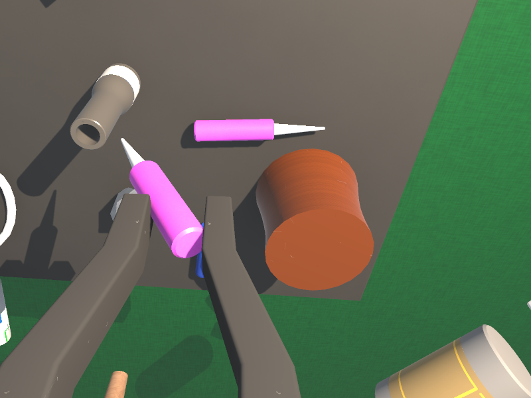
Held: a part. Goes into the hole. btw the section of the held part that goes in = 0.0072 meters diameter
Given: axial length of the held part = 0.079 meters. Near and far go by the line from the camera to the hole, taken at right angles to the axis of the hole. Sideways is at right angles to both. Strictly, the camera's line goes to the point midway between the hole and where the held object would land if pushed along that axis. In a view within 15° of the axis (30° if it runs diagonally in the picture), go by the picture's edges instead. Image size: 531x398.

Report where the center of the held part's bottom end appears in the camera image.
(122,139)

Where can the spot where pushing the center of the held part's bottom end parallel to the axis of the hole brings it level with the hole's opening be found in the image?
(123,137)

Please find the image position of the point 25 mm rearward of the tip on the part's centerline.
(139,166)

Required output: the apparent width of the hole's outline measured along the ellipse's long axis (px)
26

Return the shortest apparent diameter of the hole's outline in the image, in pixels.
20

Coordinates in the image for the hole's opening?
(87,134)

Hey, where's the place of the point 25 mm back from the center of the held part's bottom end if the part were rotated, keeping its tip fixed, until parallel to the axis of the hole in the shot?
(108,168)

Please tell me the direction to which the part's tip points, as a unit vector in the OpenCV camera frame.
[-0.50, -0.53, 0.68]

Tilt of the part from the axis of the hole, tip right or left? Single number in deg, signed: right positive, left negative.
-24

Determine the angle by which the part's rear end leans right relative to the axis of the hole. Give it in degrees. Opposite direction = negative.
24

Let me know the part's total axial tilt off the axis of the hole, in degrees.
28
